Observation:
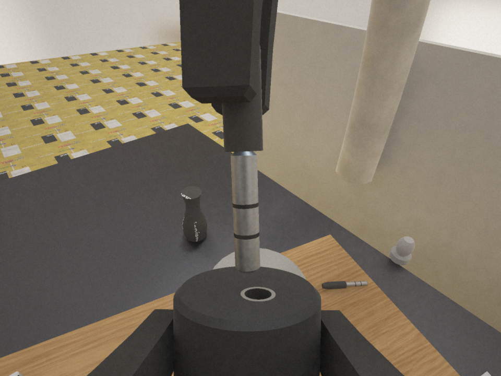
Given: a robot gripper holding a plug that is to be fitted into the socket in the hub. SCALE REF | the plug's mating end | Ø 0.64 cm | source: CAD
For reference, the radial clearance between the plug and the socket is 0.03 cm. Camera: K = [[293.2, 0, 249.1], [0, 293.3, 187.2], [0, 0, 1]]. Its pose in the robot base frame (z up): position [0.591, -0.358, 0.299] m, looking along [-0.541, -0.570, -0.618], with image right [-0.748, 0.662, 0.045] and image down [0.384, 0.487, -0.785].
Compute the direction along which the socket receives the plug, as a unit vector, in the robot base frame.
[0.36, 0.45, -0.82]
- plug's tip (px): x=247, y=269
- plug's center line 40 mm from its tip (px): x=242, y=108

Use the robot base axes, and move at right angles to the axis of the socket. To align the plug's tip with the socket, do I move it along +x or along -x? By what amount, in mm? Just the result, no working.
-x, 2.0 mm

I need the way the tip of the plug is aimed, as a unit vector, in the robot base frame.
[0.28, 0.42, -0.86]
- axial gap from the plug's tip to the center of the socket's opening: 6.3 mm
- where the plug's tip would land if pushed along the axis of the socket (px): x=247, y=293

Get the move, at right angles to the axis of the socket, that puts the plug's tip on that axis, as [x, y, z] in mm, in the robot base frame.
[-2.0, 1.7, 0.1]
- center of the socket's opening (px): x=258, y=293
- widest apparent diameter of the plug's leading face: 17 px
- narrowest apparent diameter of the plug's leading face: 7 px
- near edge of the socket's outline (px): x=258, y=299

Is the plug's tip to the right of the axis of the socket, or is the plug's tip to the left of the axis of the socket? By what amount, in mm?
left, 2.7 mm

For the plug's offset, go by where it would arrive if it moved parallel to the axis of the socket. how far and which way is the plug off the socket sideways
2.7 mm left

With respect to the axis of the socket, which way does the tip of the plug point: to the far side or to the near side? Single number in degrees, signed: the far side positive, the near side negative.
5

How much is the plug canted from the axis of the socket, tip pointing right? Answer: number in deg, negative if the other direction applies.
2

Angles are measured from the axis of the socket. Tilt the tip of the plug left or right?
Left
